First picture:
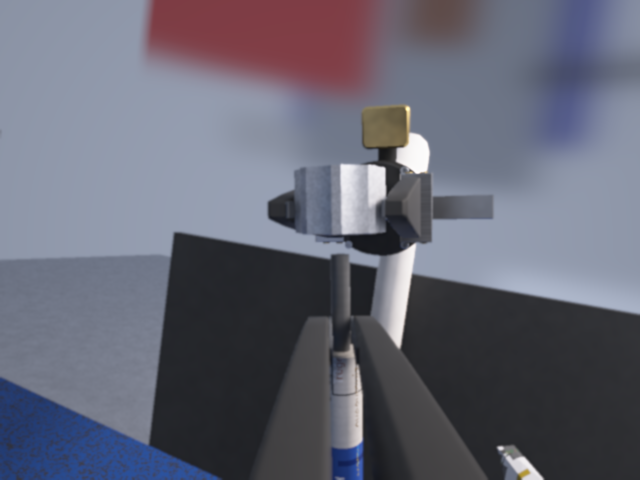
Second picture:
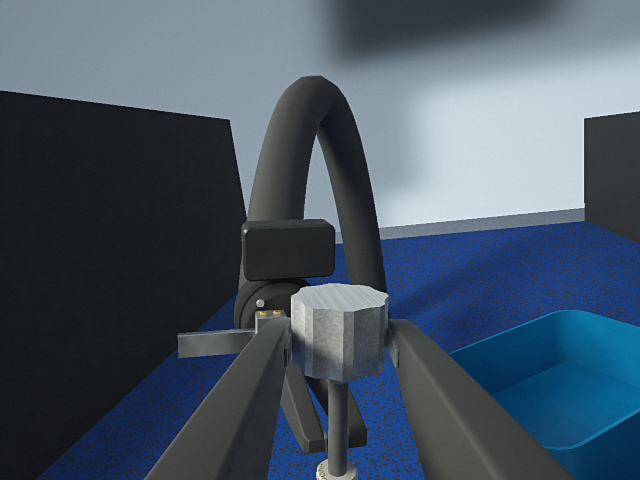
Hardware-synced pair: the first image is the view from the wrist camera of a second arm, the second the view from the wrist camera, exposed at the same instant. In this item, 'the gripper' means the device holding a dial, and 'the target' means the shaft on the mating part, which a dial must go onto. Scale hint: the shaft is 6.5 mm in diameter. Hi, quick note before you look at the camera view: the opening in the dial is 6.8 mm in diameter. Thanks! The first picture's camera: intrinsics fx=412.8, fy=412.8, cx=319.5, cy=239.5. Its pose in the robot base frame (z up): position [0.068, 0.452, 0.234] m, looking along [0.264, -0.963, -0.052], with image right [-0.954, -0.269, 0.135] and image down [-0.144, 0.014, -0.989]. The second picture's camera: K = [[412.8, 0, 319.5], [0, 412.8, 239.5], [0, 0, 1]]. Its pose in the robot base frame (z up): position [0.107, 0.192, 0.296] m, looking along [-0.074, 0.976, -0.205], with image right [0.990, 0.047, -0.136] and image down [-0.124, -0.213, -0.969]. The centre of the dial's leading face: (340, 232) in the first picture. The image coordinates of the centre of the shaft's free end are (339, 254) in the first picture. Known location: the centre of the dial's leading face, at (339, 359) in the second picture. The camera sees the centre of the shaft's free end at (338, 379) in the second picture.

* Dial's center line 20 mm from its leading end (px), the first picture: (339, 173)
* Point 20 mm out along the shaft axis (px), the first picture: (339, 195)
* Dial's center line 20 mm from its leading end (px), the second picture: (340, 299)
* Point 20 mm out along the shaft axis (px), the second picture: (339, 321)
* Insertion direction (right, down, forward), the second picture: [-0.01, 0.99, 0.15]
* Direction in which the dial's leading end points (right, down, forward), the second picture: [-0.01, 0.99, 0.15]
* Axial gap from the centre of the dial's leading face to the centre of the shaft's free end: 7.6 mm
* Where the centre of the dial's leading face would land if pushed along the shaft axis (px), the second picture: (338, 381)
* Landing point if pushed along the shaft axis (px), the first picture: (340, 254)

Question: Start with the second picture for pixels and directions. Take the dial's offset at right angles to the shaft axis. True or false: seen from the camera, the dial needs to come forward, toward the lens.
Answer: False

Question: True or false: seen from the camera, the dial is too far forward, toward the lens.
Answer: True

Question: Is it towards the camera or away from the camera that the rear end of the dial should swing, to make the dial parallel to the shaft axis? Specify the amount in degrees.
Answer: 0°

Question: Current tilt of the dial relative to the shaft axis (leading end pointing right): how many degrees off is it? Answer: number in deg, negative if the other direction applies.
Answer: 0
